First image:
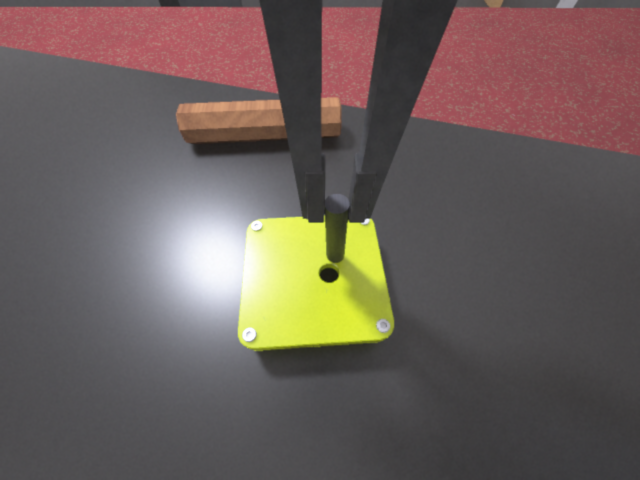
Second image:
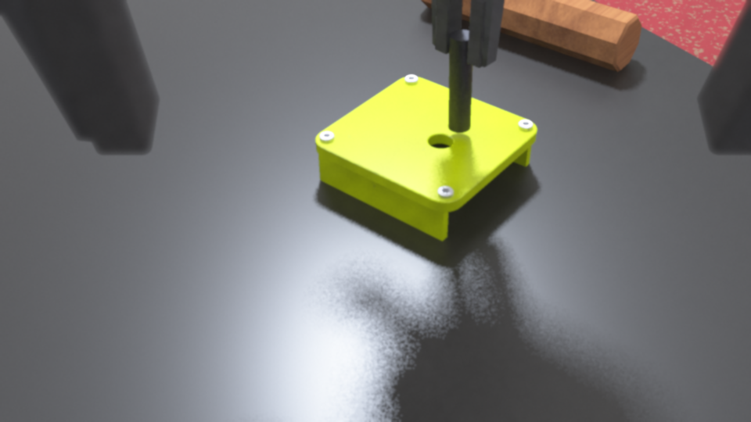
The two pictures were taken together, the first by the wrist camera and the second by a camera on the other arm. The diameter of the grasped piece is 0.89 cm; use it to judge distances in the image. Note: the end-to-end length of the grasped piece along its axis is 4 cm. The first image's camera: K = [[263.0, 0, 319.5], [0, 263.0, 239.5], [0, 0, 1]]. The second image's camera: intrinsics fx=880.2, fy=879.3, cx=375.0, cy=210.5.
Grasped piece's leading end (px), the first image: [335, 254]
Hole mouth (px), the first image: [329, 272]
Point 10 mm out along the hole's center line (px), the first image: [329, 264]
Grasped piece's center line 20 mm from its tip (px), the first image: [336, 232]
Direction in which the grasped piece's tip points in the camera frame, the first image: [0.04, 0.51, 0.86]
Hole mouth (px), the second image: [440, 140]
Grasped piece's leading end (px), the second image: [459, 126]
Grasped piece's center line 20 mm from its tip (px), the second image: [460, 82]
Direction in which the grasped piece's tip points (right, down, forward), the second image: [0.04, 0.79, 0.61]
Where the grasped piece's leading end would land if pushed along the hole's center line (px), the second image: [458, 135]
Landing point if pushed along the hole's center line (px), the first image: [334, 258]
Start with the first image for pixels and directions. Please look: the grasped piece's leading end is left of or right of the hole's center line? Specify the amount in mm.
2.1 mm right
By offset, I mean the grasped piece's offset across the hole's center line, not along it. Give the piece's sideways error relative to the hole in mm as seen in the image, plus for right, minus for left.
+2.1 mm
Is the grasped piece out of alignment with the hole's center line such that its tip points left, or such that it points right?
Right
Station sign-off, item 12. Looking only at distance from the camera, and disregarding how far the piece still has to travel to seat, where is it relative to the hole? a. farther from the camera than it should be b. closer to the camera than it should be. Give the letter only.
a
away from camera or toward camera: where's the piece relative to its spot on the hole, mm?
away from camera, 8.0 mm
